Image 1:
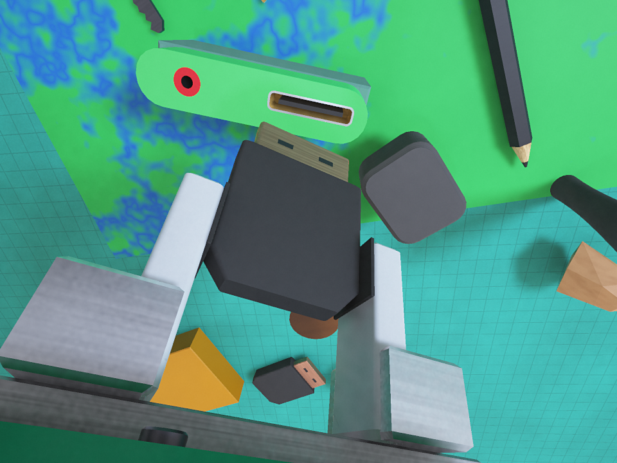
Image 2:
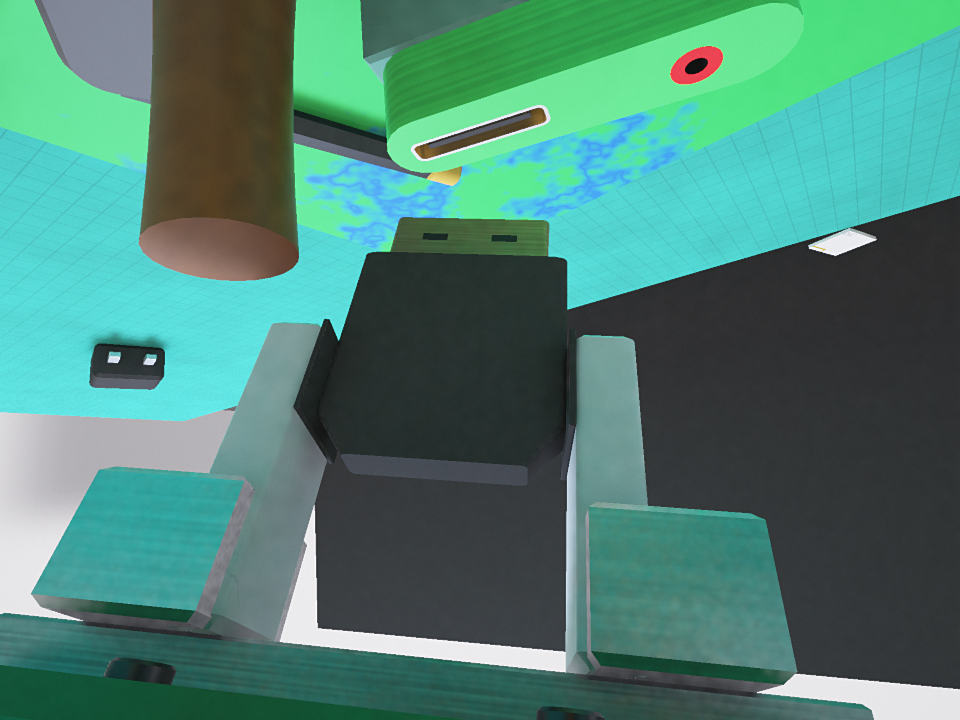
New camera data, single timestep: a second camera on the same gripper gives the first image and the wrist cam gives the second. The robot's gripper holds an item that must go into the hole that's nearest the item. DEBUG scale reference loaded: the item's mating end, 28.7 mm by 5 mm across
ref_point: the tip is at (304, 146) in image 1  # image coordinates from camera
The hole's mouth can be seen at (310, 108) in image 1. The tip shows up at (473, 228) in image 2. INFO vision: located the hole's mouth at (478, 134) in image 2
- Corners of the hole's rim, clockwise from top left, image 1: (270, 92), (352, 109), (349, 124), (268, 107)
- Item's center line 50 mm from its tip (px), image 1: (279, 300)
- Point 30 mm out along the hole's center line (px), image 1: (303, 127)
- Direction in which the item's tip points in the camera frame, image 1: [0.10, -0.81, 0.58]
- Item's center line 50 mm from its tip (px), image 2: (434, 468)
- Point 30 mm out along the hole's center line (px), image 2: (492, 266)
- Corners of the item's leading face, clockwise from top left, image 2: (398, 216), (549, 219), (548, 240), (402, 236)
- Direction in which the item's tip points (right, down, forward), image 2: [0.10, -0.81, 0.58]
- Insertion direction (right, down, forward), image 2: [-0.09, -0.97, 0.23]
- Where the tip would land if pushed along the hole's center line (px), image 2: (462, 117)
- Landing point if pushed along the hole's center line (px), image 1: (309, 127)
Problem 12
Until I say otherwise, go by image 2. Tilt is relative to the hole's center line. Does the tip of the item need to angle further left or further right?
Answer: Further left
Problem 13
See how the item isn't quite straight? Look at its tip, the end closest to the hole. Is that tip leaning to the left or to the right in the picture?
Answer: Right
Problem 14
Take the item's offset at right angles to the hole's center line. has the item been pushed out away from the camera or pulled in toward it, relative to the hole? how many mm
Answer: pulled in toward the camera, 5.9 mm
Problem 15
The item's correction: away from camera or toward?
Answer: Away from the camera.
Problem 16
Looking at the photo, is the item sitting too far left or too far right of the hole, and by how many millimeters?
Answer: Too far left, 2.9 mm
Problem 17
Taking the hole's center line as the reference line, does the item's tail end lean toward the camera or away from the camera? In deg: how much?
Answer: Toward, 23 deg
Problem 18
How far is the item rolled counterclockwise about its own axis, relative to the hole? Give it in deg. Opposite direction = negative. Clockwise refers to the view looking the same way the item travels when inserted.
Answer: -17
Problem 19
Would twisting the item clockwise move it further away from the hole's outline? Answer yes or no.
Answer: Yes
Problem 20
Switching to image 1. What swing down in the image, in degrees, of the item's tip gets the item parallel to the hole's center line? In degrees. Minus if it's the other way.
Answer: 25
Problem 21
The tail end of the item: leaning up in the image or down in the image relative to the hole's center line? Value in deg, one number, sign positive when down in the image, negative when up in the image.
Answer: 25
